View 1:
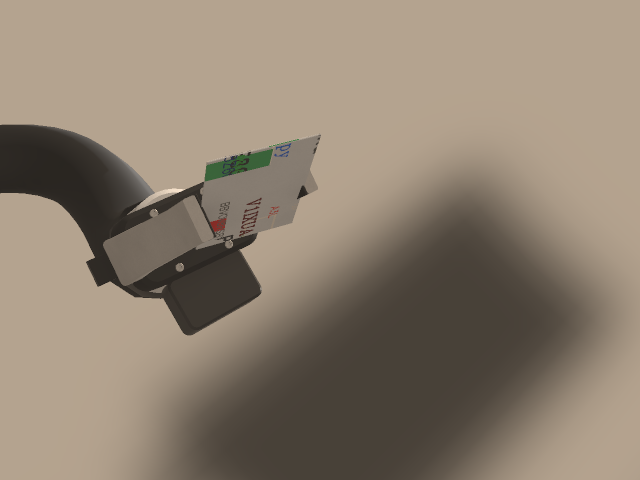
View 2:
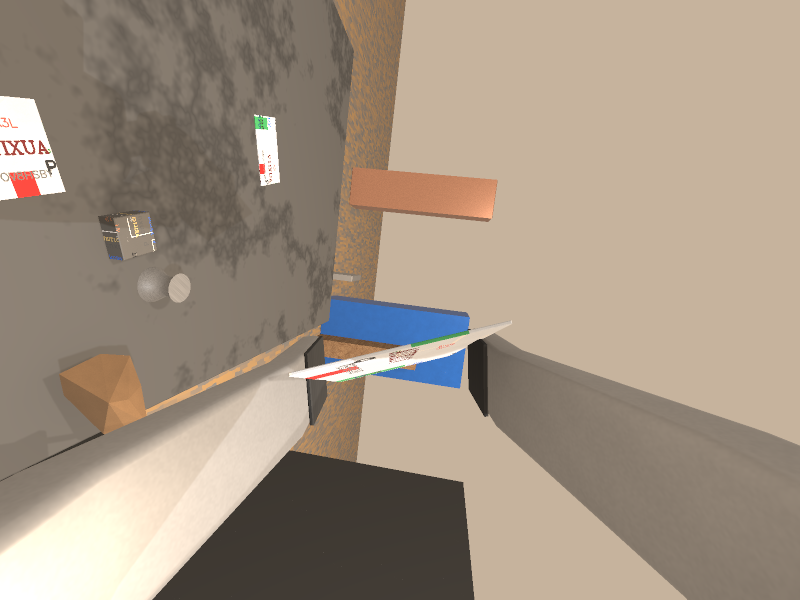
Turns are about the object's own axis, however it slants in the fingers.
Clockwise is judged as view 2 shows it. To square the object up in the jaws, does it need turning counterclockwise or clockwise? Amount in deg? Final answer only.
Clockwise, 11°
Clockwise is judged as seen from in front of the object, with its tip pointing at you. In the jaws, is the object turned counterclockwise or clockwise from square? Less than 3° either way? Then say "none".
Clockwise
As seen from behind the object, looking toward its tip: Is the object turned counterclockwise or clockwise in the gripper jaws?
Counterclockwise
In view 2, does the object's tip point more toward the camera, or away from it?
Away
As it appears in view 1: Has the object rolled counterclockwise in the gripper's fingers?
No
